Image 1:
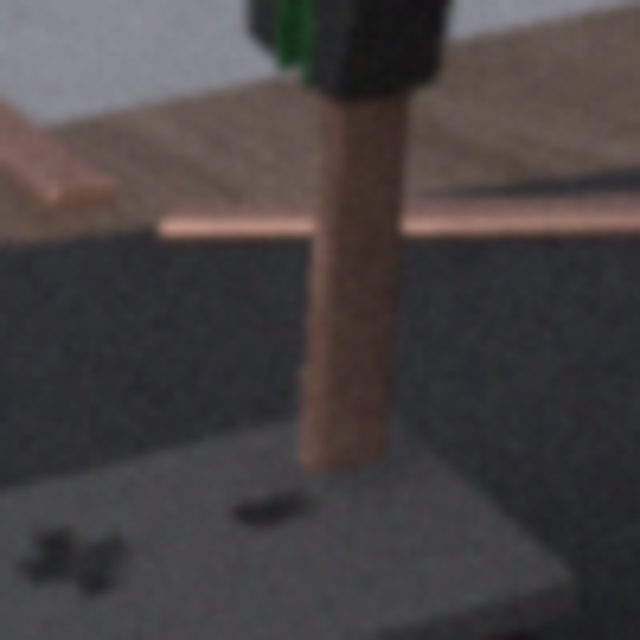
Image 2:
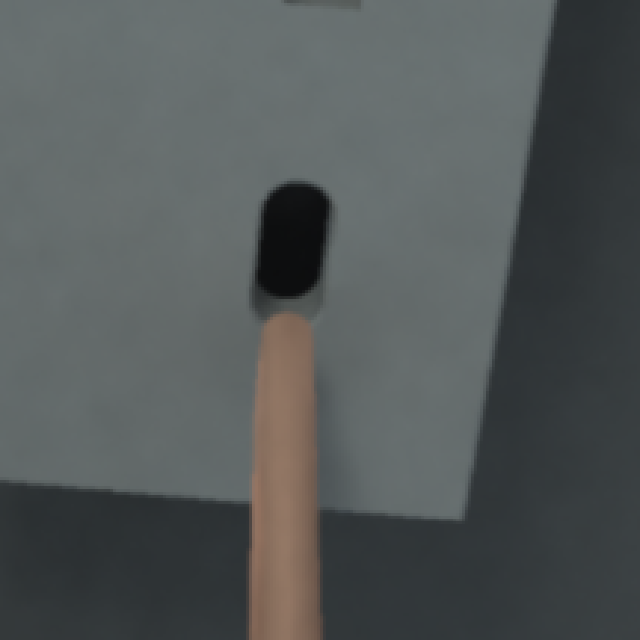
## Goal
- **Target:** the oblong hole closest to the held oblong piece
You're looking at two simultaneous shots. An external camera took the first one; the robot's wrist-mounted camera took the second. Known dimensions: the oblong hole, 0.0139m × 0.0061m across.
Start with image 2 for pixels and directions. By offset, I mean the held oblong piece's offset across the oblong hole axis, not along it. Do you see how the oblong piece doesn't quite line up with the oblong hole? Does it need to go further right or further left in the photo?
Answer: It needs to go further right.
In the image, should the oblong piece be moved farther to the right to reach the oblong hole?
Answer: Yes
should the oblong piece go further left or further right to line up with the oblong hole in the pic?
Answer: further right
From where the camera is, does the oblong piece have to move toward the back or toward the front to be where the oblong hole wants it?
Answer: front
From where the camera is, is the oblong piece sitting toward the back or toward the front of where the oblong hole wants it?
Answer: back
